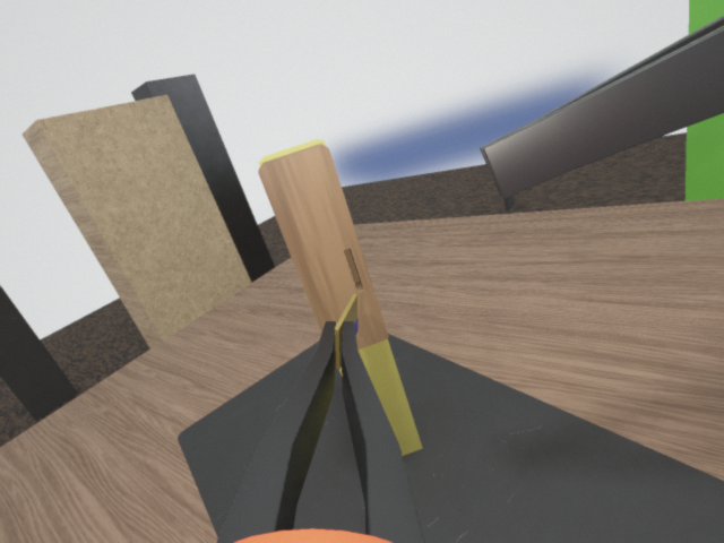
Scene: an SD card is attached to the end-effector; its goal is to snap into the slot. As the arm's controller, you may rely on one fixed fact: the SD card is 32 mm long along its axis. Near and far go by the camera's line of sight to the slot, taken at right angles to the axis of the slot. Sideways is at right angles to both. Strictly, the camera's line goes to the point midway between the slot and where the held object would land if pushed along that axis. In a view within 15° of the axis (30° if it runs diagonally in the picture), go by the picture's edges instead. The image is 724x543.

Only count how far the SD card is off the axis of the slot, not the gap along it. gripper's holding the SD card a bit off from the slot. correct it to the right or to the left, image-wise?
to the right

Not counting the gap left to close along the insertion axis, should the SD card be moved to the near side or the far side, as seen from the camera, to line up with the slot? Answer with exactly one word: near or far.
near

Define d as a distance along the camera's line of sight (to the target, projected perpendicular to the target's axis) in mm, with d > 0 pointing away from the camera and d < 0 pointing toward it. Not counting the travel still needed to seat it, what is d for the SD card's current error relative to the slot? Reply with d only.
19

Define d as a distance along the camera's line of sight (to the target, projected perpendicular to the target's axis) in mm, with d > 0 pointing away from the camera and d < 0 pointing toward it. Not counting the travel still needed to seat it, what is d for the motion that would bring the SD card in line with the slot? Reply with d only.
-19

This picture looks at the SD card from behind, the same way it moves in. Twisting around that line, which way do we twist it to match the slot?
Counterclockwise.

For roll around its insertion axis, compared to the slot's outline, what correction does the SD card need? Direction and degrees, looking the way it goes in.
Counterclockwise 17°

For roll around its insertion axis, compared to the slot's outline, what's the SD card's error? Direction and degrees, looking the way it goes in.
Clockwise 17°

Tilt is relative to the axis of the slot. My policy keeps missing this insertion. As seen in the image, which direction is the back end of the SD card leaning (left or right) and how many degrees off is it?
Left, 26 degrees

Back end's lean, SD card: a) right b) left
b

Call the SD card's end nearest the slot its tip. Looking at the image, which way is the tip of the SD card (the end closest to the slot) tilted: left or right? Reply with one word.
right
